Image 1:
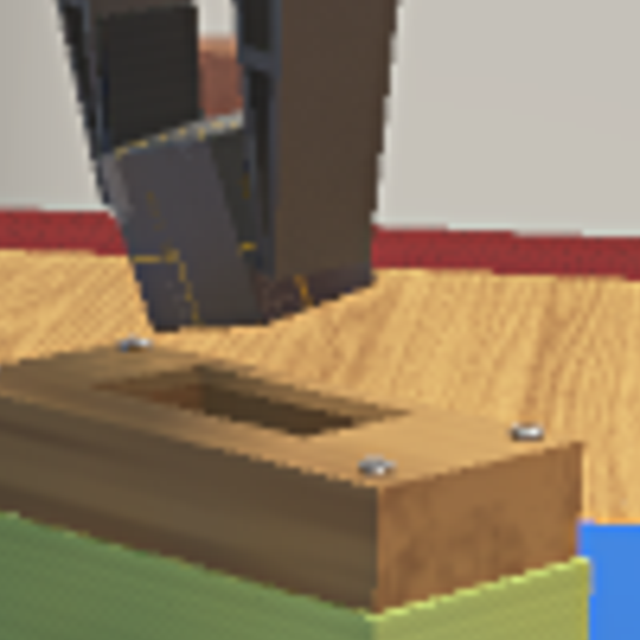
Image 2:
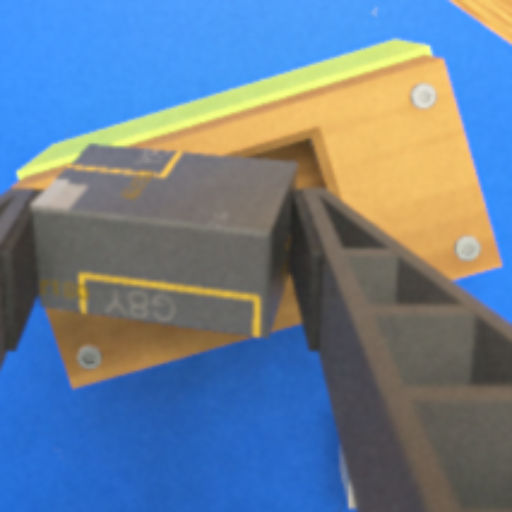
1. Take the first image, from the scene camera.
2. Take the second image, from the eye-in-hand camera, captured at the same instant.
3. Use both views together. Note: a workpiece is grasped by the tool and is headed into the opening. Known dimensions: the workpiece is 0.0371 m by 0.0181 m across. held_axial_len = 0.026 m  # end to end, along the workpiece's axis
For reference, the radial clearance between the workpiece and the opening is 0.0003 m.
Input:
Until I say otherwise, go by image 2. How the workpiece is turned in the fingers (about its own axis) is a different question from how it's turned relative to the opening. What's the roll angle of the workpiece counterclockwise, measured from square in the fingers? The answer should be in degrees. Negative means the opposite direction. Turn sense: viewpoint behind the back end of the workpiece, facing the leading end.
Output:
1
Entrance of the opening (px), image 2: (230, 214)
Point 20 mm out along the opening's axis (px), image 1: (252, 255)
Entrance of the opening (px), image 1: (249, 399)
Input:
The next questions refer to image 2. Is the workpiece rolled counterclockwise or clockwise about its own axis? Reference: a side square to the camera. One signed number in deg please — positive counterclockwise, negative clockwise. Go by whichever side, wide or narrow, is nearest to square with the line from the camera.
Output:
28
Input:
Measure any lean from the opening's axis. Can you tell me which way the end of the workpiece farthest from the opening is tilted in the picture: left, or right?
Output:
Left
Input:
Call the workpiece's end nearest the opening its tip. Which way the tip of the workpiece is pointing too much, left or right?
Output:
It points too much to the right.
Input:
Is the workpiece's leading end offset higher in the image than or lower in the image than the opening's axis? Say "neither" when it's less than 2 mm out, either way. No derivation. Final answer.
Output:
Higher
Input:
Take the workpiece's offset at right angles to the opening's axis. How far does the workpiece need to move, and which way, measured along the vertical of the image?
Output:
5.4 mm toward the bottom
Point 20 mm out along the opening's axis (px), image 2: (230, 241)
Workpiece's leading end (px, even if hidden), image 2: (192, 198)
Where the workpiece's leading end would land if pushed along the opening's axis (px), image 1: (260, 387)
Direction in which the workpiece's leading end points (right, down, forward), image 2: [0.25, -0.35, 0.90]
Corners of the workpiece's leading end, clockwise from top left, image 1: (157, 332), (258, 295), (373, 286), (266, 325)
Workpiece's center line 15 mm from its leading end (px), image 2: (168, 238)
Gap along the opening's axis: 10.9 mm
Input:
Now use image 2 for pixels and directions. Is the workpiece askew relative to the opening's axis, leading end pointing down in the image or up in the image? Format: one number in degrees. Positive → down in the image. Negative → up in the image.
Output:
-14
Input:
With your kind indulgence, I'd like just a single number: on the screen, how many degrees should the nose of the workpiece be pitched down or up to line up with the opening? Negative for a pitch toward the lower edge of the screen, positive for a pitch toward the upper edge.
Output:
-14°
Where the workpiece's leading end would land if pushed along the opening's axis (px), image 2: (195, 186)
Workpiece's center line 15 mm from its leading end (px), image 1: (230, 205)
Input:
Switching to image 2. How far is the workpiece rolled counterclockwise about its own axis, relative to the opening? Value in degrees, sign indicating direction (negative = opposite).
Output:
-19
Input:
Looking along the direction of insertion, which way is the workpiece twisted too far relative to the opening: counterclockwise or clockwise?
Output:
clockwise
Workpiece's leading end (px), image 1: (262, 310)
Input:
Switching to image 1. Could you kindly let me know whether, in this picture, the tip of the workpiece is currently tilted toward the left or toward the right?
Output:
The tip is tilted toward the right.
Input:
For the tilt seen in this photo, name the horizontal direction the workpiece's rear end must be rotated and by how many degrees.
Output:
Right, 18°
